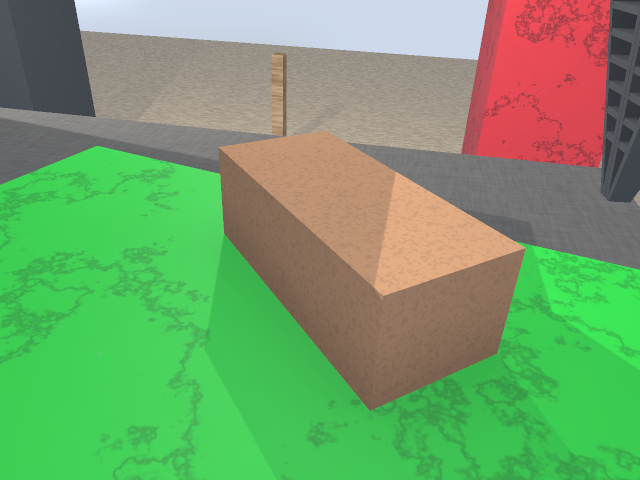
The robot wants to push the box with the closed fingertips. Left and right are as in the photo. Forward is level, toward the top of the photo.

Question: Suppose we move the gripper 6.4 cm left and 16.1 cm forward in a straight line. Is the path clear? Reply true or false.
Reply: true
